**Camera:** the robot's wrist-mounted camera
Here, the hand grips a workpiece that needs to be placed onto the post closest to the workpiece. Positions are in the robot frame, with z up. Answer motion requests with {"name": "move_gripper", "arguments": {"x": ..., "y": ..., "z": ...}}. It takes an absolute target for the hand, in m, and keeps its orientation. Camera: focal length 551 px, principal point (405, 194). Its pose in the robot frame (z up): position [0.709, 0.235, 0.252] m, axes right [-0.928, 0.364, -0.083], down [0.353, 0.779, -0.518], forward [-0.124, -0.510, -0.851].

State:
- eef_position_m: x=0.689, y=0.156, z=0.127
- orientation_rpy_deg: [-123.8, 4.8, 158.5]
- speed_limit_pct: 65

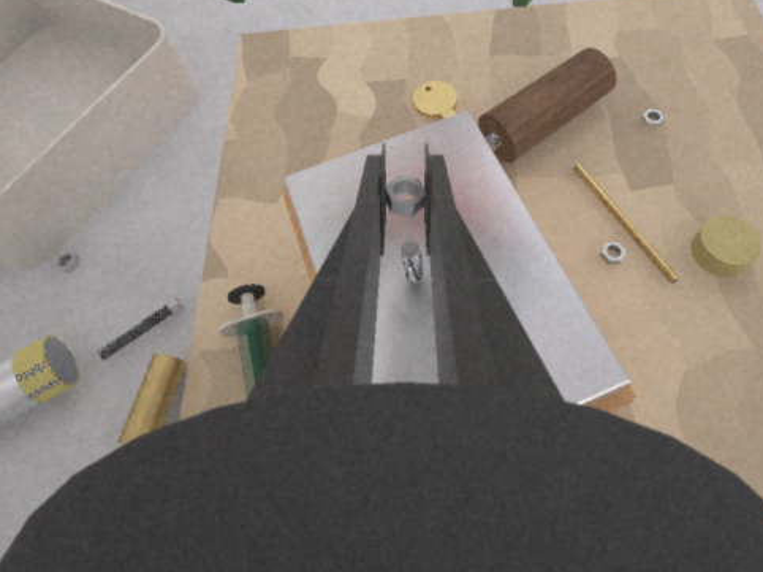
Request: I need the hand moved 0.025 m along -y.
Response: {"name": "move_gripper", "arguments": {"x": 0.689, "y": 0.131, "z": 0.127}}

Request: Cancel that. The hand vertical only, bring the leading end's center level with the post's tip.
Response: {"name": "move_gripper", "arguments": {"x": 0.689, "y": 0.156, "z": 0.107}}
